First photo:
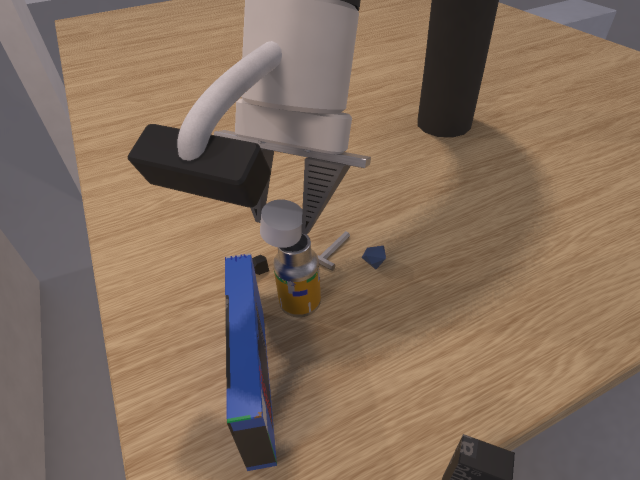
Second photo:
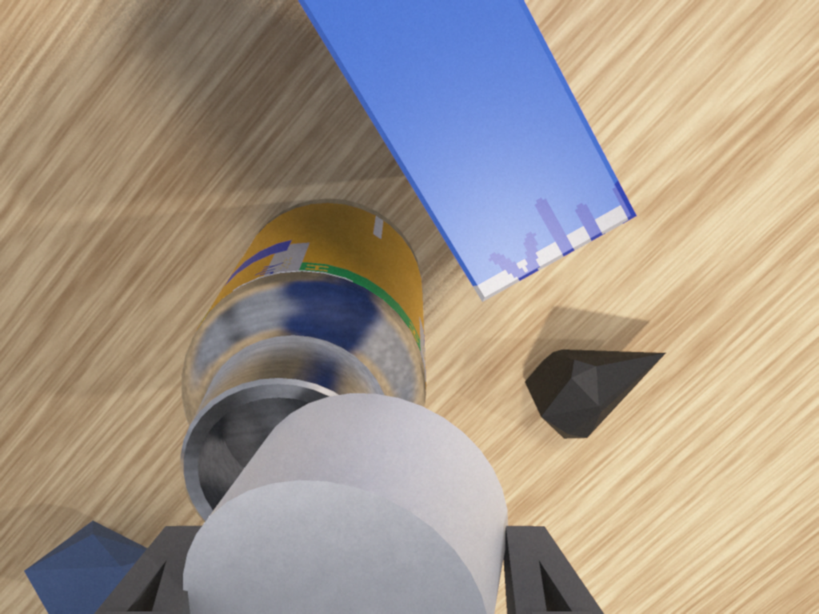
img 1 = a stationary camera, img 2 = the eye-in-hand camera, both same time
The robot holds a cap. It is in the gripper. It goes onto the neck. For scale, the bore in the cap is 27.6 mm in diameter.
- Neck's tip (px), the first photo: (293, 241)
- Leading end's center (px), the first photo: (280, 232)
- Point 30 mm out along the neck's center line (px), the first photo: (290, 211)
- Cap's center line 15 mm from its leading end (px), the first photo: (282, 218)
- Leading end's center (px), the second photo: (376, 511)
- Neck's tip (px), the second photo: (283, 473)
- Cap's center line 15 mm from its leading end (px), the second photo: (341, 592)
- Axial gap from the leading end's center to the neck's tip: 4.2 mm
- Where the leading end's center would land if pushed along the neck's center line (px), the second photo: (377, 491)
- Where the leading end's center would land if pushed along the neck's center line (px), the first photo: (281, 236)
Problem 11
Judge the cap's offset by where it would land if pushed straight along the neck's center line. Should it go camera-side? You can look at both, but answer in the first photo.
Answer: Yes.
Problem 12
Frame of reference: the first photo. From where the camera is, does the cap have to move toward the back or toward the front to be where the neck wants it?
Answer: front
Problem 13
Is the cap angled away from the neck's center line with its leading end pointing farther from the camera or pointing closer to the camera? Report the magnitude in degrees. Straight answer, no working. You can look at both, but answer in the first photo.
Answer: Farther, 5.6°
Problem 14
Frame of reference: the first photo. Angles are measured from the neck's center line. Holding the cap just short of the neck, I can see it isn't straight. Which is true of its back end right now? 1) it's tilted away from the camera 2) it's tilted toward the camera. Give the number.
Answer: 2
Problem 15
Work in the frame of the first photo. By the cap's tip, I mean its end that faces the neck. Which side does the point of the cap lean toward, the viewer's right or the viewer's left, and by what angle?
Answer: The viewer's left, 10.3°
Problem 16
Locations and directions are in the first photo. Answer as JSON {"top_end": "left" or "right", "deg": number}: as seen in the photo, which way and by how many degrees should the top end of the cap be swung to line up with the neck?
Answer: {"top_end": "left", "deg": 10.3}
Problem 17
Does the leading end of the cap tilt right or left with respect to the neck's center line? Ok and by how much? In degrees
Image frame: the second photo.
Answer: Right, 11.5°
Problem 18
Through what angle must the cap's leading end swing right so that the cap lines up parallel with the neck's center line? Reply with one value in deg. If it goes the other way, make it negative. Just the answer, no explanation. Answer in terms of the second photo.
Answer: -11.5
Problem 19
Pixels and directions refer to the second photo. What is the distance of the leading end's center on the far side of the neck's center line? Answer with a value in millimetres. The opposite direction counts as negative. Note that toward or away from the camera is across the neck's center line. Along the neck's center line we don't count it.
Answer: 0.6
